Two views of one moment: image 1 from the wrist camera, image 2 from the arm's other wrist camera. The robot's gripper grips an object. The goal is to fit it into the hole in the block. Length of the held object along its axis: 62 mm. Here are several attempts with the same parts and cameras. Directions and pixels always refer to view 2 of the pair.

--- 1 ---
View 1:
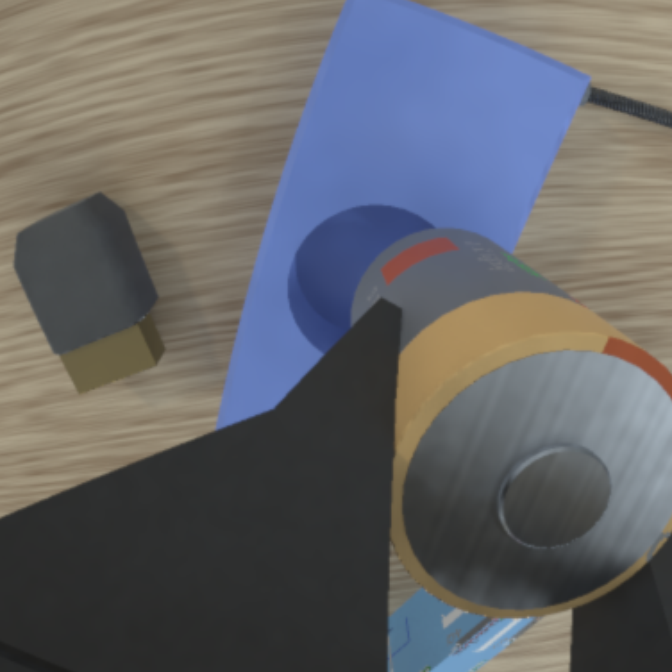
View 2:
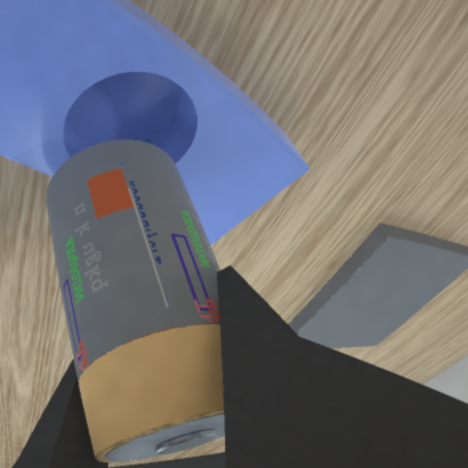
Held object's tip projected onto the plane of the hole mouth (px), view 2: [107, 166]
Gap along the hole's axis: 10 mm

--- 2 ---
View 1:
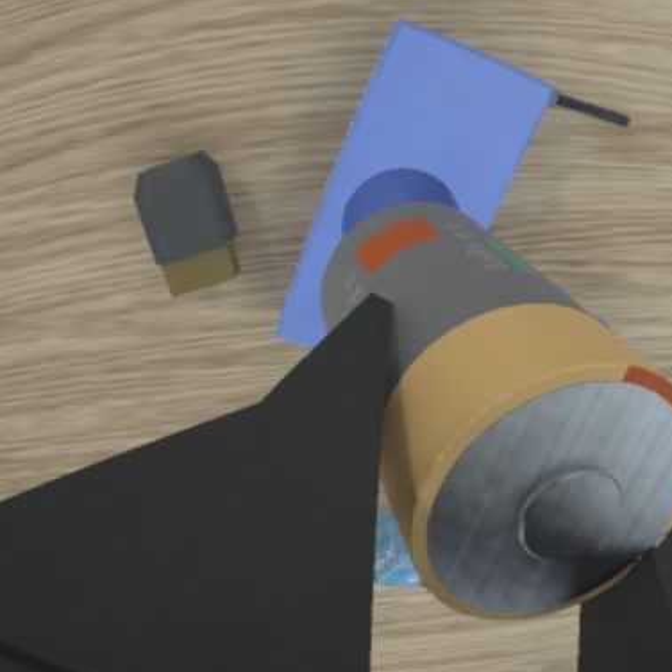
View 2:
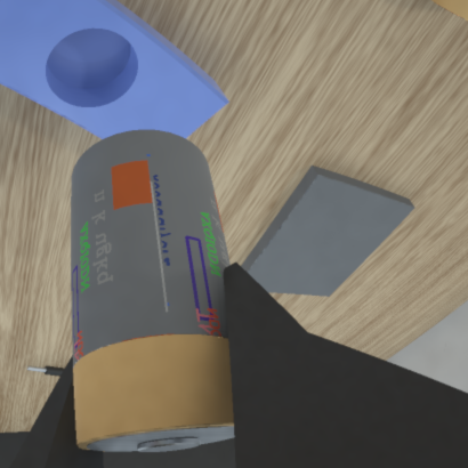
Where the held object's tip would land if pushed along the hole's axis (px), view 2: [107, 67]
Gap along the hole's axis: 69 mm

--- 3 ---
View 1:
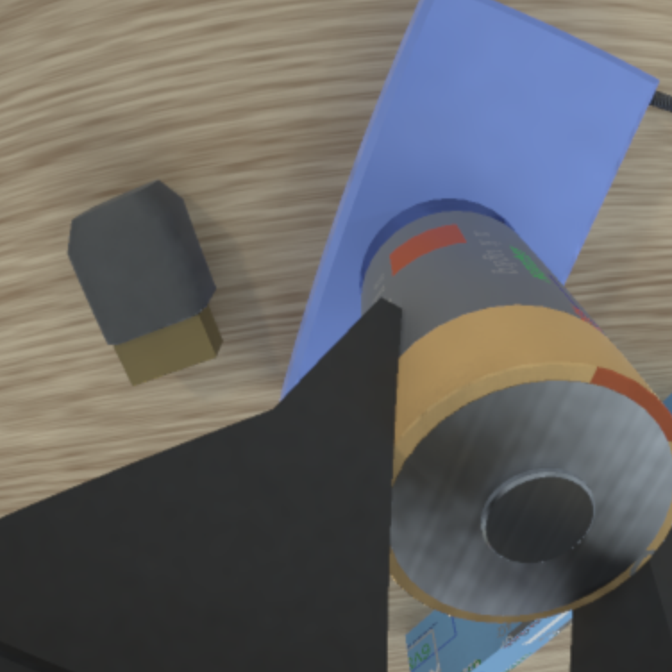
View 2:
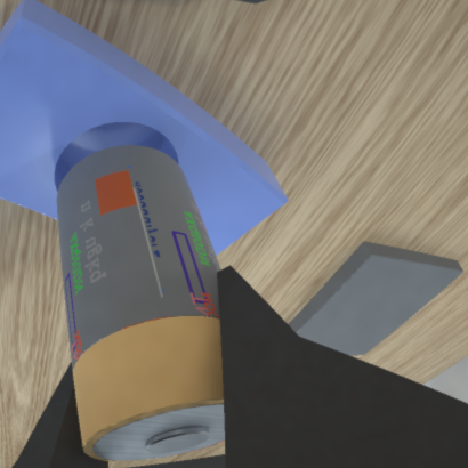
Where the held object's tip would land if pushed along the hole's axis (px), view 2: [117, 174]
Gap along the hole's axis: 10 mm

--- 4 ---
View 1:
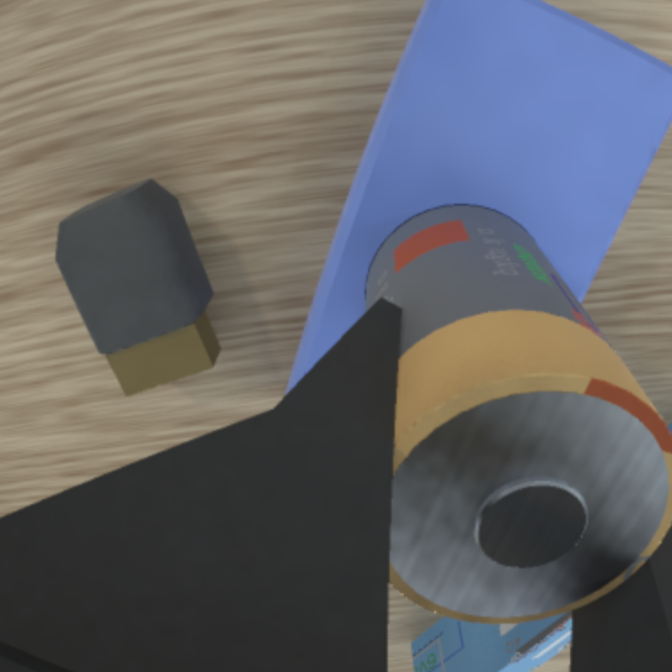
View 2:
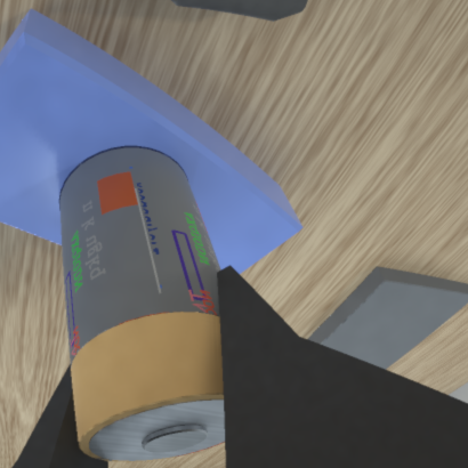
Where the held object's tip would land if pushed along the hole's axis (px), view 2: [125, 200]
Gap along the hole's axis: 0 mm
